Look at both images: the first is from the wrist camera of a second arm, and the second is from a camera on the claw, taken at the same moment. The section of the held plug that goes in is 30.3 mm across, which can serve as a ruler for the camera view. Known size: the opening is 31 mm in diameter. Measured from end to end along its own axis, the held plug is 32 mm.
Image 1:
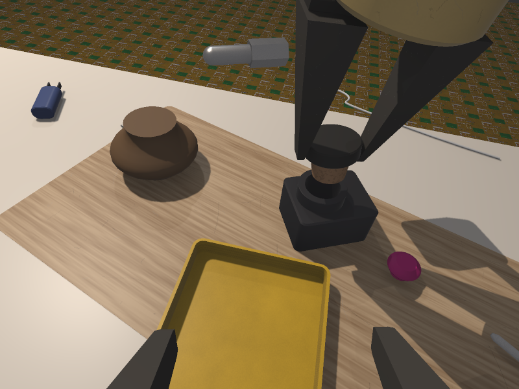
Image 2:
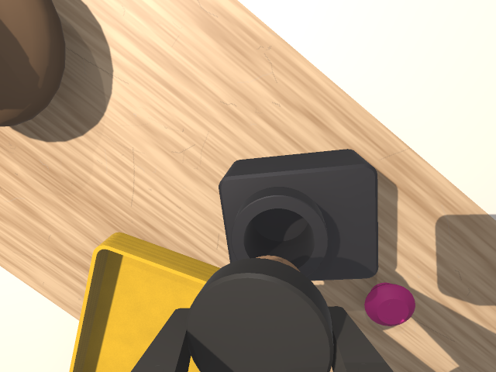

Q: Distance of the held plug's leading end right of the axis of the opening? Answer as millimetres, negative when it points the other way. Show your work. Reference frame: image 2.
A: Leading end at (271, 287), opening at (278, 241)
Gap along the axis ≈ 22.4 mm
Pushed straight in, it lands at (273, 258)
Its miss has a component of 4.6 px left
Scale that way ≈ 2.28 px/mm
Offset = 4.6 / 2.28 = 2.0 mm
Final answer: -2.0
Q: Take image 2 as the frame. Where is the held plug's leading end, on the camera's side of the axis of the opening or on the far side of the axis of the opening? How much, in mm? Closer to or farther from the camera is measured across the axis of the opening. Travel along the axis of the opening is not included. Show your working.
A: Image 2: leading end at (271, 287), opening at (278, 241)
Image 1: leading end at (328, 173), opening at (322, 185)
Let g be the gap along the axis, d the offset away from image 2's camera, and s the offset to the right in image 2
s ≈ -2.0 mm
In image 2 it looks 17.3 mm out along the axis: 0.45 g + 0.89 d + 0.01 s = 17.3
In image 1 it looks 10.4 mm out along the axis: 0.72 g - 0.63 d + 0.28 s = 10.4
Solving: g = 22.4 mm, d = 8.2 mm
Final answer: Far side, 8.2 mm
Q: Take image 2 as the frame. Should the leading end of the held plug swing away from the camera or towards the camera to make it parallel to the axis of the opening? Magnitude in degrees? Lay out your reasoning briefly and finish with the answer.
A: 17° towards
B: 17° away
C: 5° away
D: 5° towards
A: If it were straight, the held plug would be seen about 35° from end-on
It's seen about 30° from end-on
Its tail end leans 35 - 30 = 5° towards the camera, so its leading end points away from the camera
Final answer: D
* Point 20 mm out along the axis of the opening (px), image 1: (328, 168)
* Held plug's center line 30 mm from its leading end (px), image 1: (332, 141)
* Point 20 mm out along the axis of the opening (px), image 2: (277, 265)
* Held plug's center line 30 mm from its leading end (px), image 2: (256, 339)
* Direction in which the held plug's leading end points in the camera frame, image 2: [0.22, -0.19, 0.96]
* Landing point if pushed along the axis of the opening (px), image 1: (322, 192)
